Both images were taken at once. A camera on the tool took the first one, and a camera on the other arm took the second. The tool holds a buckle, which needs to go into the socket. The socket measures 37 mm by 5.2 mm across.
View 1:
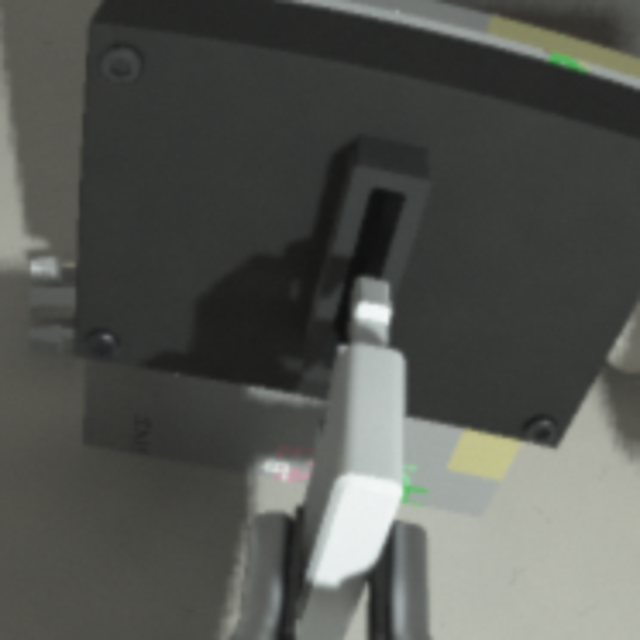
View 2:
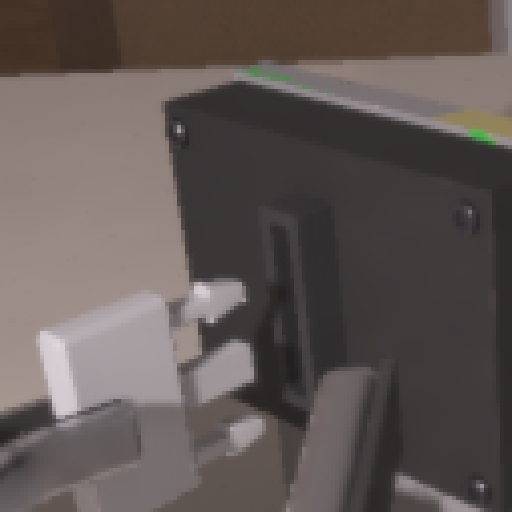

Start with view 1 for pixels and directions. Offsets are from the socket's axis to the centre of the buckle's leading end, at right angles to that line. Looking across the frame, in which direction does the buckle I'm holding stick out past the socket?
To the left.
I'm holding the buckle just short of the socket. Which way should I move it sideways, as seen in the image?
Right.
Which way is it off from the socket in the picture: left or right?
Left
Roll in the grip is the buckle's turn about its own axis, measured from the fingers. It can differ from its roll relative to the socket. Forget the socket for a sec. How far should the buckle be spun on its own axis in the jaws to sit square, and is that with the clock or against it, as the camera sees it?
7 degrees against the clock
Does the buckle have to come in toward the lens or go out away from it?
in
